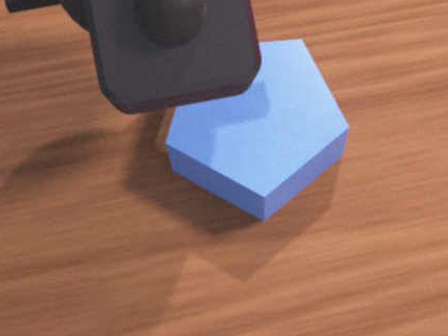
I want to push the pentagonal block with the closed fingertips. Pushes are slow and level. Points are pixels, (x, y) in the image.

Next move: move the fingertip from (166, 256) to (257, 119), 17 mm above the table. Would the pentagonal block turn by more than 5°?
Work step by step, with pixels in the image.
In the image, it goes mostly up.
The center of mass is at (255, 124).
The push's line passes through the center of mass.
Pushing up, through the center of mass, slides it with almost no turn.
Answer: No
